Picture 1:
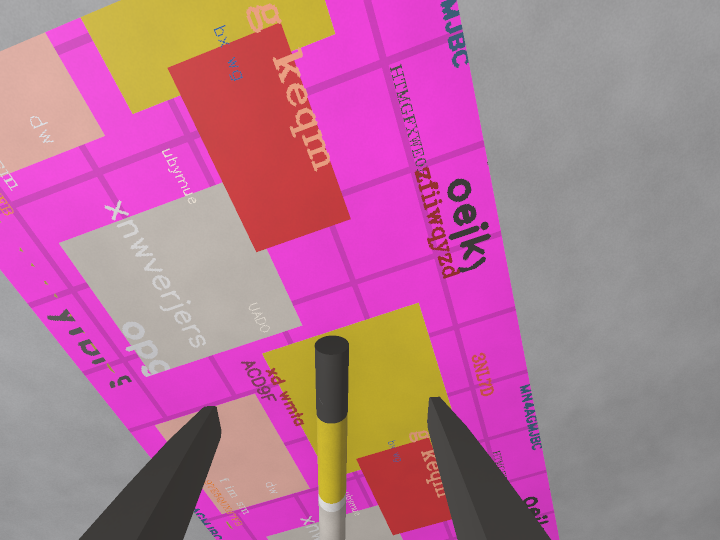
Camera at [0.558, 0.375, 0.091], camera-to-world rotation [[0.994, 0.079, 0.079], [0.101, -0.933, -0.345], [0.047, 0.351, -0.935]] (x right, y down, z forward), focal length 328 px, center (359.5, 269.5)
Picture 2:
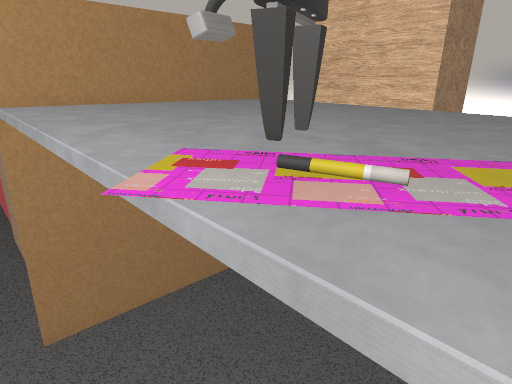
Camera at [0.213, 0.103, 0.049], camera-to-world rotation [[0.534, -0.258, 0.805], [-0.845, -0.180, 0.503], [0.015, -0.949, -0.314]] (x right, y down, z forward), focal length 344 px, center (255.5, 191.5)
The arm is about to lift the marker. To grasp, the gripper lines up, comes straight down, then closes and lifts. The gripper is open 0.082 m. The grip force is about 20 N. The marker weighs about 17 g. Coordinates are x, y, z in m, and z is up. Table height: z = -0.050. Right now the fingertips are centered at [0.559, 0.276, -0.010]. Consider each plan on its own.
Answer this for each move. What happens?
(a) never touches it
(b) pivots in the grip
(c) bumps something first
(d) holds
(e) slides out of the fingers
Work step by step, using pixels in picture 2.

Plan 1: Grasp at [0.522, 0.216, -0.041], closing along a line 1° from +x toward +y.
Open fingertips: [308, 187] and [338, 168]
Their height above the table: 0.009 m
Way in: a finger hits the marker at [334, 160].
Answer: c

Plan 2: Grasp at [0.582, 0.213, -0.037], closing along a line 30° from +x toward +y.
Open fingertips: [357, 171] and [340, 154]
Their height above the table: 0.013 m
Way in: clear.
The fingers overlap it by 0.003 m from their tips.
They meet a corner or a slope.
That's too steep for friction to hold.
Answer: e

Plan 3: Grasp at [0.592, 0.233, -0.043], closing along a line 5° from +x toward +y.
Open fingertips: [322, 170] and [342, 156]
Their height above the table: 0.007 m
Way in: clear.
The fingers overlap it by 0.009 m from their tips.
Width at the pads: 0.018 m
Once gripped, the pads press on it head-on.
Weight: about 17 g
Center of mass: [338, 168], 0.013 m horizontally from the middle of where it's gripped
The pads can hold that.
Answer: d

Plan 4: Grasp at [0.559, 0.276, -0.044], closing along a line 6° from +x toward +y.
Open fingertips: [273, 172] and [299, 157]
Their height above the table: 0.006 m
Way in: clear.
The fingers overlap it by 0.011 m from their tips.
Width at the pads: 0.015 m
Once gripped, the pads press on it head-on.
Weight: about 17 g
Center of mass: [338, 168], 0.059 m horizontally from the middle of where it's gripped
The pads can hold that.
Answer: d

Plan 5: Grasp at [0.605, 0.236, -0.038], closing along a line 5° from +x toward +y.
Open fingertips: [325, 163] and [344, 150]
Their height above the table: 0.012 m
Way in: a finger hits the marker at [330, 160].
Answer: c

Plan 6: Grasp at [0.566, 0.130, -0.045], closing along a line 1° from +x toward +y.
Open fingertips: [421, 197] and [432, 175]
Their height above the table: 0.005 m
Way in: clear.
Between the pads: nothing. They close 0.009 m to the side of it.
Answer: a
